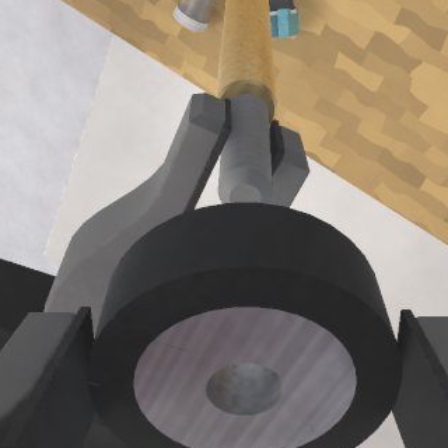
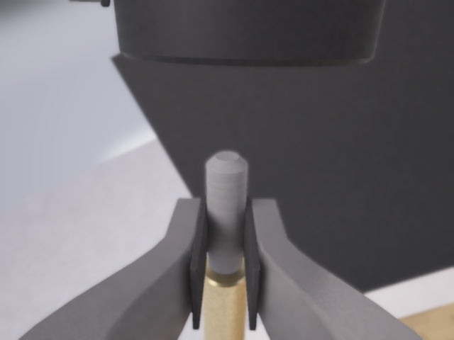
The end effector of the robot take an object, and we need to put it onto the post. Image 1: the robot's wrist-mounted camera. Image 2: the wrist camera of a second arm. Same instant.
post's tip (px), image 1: (245, 197)
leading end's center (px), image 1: (243, 316)
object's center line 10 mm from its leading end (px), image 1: (244, 366)
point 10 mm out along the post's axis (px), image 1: (244, 233)
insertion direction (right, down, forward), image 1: [0.02, -0.64, 0.76]
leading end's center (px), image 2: (244, 56)
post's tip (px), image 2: (227, 155)
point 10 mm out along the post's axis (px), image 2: (227, 111)
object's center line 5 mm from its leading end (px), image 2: (245, 23)
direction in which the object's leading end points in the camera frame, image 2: [-0.02, 0.91, 0.41]
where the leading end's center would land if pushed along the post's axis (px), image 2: (240, 168)
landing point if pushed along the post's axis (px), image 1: (244, 229)

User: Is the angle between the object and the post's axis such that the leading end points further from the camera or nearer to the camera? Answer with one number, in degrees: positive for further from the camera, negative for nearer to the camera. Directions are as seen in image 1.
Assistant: 3

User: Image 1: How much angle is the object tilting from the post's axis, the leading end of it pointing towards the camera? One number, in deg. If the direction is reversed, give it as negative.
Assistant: -3

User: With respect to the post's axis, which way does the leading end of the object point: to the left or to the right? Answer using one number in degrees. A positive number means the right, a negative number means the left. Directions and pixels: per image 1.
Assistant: -2

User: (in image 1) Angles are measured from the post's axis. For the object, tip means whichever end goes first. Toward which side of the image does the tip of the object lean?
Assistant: Left

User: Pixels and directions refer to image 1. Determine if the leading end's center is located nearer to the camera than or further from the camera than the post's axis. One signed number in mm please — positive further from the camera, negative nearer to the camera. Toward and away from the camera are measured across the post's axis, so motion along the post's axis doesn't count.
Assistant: 7

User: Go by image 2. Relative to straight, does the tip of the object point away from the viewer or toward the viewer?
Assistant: toward

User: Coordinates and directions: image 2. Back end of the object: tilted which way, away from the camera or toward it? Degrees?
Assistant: Away from the camera, 3°
